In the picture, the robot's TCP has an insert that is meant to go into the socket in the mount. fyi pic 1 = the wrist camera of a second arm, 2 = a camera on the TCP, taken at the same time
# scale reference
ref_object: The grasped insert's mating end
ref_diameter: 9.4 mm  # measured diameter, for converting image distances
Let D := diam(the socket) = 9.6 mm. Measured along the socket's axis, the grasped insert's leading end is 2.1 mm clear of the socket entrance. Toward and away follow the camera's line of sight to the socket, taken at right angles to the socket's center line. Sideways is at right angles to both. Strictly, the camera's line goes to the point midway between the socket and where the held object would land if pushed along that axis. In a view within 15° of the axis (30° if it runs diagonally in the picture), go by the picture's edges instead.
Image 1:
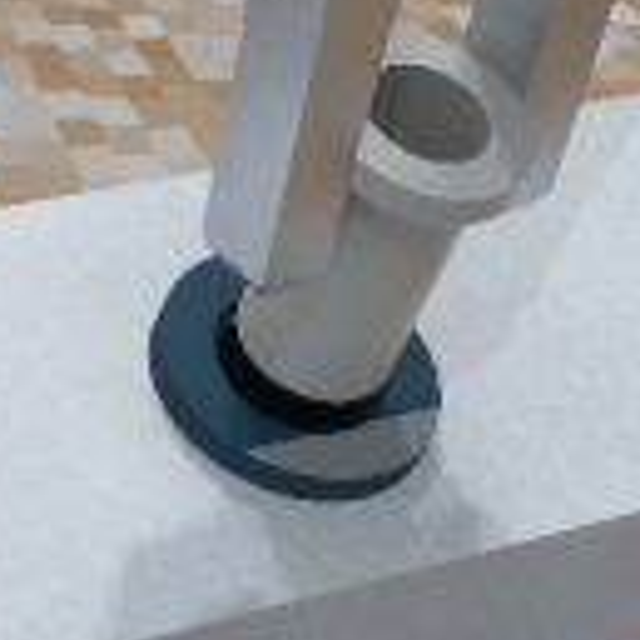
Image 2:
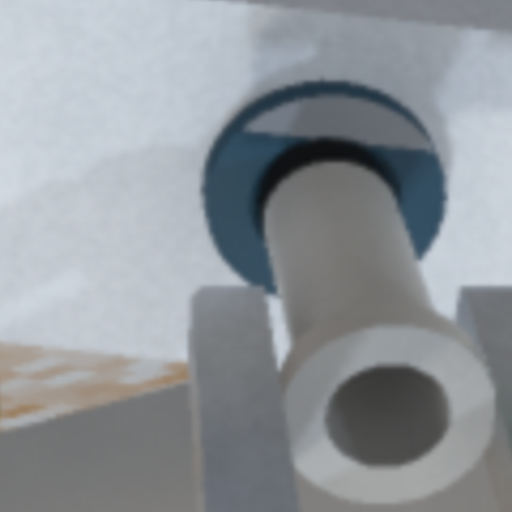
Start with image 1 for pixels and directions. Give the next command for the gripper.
It's lined up and straight, so guide it straight in.
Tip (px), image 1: [314, 337]
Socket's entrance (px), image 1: [301, 360]
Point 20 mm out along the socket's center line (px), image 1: [424, 117]
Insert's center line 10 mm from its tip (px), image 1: [374, 218]
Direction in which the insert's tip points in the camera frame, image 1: [-0.30, 0.70, 0.64]
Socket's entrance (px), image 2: [325, 202]
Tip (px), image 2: [331, 220]
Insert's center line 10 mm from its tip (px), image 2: [359, 318]
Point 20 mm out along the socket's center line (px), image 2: [385, 411]
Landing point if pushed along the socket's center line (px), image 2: [325, 201]
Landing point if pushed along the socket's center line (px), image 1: [302, 361]
